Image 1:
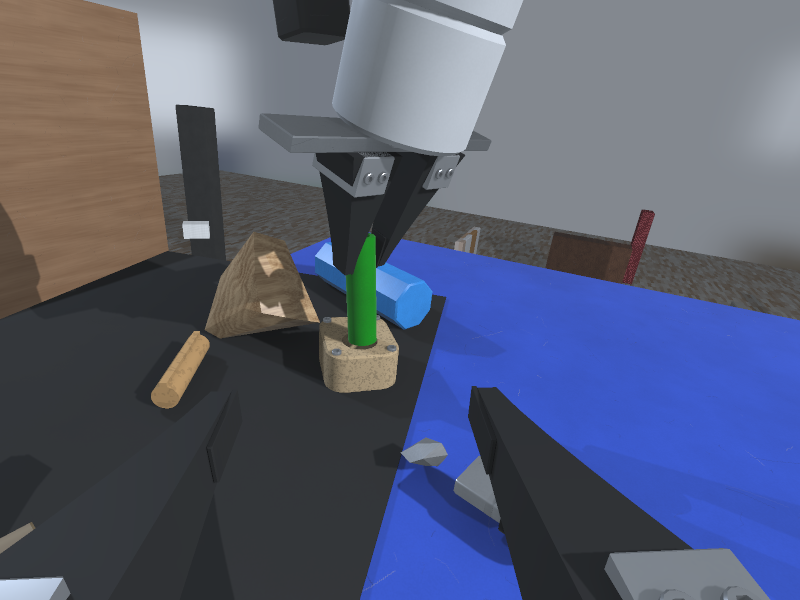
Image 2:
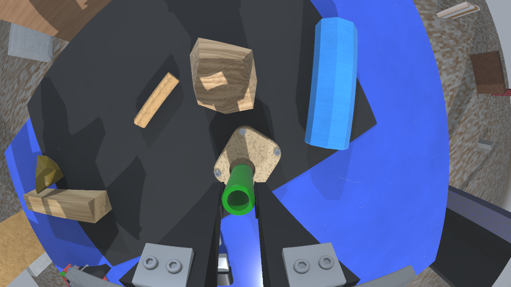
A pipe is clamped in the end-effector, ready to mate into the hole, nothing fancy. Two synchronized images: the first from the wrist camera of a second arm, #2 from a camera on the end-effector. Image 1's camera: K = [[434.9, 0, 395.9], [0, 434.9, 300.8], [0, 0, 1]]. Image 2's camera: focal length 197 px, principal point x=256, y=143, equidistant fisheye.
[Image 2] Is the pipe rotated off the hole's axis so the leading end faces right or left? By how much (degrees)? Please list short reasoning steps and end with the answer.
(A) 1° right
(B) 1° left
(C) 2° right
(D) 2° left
Leading end at x=242, y=173
50 mm back along its center line: x=239, y=194
If it were straight, that would be at x=241, y=201
The difference has a component of 2.7 px left
At about 1.87 px/mm, that's 2.7 / 1.87 = 1.4 mm
Its tail end leans asin(1.4 / 50) = 2° that way, so its leading end points right
So: C
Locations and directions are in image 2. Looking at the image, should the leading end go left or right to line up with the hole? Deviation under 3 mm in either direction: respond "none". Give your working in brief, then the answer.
Leading end at x=242, y=173, hole at x=242, y=170
Gap along the axis ≈ 1.7 mm
Pushed straight in, it lands at x=242, y=172
Its miss has a component of 0.1 px left
Scale that way ≈ 1.27 px/mm
Offset = 0.1 / 1.27 = 0.1 mm
So: none
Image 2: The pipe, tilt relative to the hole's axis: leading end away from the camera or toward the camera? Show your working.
If it were straight, the pipe would be seen about 18° from end-on
It's seen about 13° from end-on
Its tail end leans 18 - 13 = 5° toward the camera, so its leading end points away from the camera
So: Away
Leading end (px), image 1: x=362, y=339
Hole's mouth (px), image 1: x=359, y=340
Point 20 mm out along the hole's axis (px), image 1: x=361, y=309
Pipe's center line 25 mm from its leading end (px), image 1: x=361, y=298
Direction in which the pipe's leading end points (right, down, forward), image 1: [-0.01, 0.93, 0.37]
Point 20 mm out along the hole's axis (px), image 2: x=242, y=178
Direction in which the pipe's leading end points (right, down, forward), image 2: [-0.04, -0.07, 1.00]
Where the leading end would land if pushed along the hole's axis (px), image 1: x=362, y=341
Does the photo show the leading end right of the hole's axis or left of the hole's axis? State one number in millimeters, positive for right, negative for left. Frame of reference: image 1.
+1.4
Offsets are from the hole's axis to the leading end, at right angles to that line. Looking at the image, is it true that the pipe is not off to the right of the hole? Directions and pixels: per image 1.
No
